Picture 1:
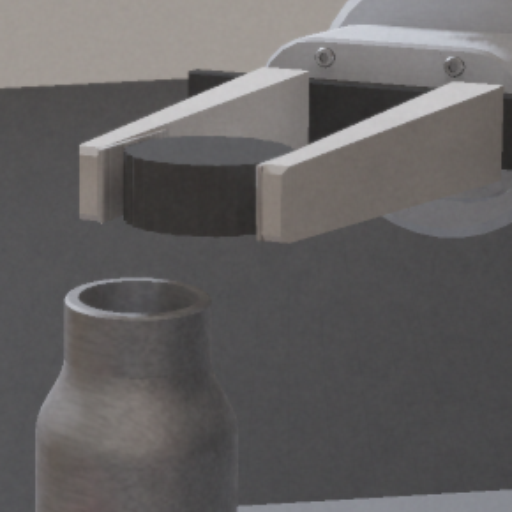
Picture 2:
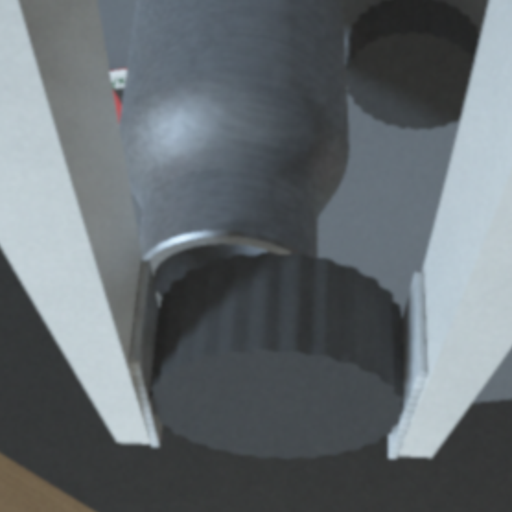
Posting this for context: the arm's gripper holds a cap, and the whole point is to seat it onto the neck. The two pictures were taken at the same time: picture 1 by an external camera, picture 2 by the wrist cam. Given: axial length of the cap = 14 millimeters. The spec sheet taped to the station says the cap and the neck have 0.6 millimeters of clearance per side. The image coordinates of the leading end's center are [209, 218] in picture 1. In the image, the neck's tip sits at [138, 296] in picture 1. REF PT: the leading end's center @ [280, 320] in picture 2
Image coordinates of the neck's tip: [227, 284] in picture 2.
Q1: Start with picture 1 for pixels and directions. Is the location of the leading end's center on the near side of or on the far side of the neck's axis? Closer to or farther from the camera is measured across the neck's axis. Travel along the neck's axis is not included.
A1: Far side

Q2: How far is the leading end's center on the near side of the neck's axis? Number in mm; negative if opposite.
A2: -8

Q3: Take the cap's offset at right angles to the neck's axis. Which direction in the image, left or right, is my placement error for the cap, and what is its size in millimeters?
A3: Right, 14 mm

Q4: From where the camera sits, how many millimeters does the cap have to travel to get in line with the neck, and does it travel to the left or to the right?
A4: 14 mm, to the left

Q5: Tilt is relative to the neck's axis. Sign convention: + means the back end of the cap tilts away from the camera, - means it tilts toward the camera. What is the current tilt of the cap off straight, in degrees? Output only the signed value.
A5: +2.1

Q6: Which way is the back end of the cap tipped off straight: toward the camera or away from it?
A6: The back end is tipped away from the camera.

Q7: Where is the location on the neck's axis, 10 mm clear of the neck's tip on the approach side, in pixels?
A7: [138, 249]

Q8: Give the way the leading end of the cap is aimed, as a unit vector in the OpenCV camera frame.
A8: [-0.01, 0.99, 0.16]

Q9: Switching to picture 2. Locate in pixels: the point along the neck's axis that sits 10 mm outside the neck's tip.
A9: [224, 336]

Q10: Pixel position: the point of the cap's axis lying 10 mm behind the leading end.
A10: [277, 382]

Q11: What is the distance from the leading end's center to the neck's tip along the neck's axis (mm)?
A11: 15 mm

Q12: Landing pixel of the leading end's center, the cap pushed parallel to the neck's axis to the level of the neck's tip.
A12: [281, 238]

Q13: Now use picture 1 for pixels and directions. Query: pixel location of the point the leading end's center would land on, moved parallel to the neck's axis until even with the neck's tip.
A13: [207, 286]

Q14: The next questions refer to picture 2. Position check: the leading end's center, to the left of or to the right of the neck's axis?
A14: Right

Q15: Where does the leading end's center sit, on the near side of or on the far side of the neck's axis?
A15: Near side
